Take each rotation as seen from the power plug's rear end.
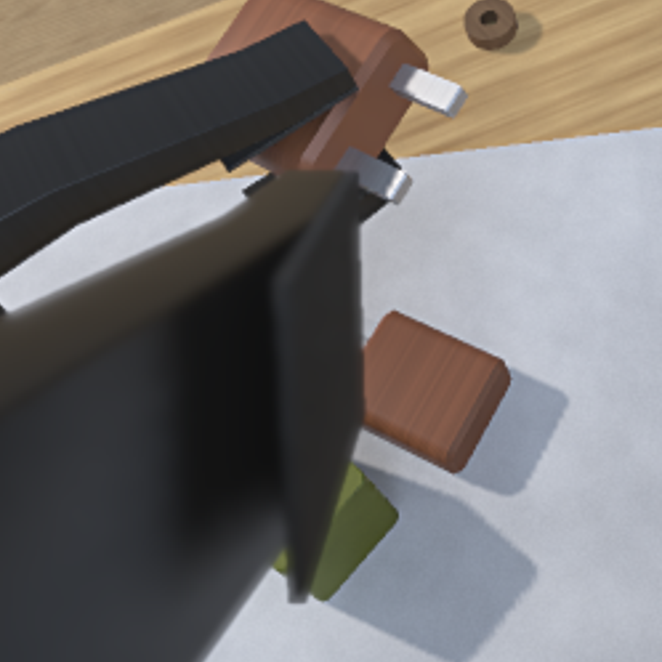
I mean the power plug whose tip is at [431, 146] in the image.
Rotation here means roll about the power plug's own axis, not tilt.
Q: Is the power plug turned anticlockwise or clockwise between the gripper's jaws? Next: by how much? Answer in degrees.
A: clockwise, 16°
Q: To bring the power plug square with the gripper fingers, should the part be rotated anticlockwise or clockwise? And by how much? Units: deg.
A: anticlockwise, 16°
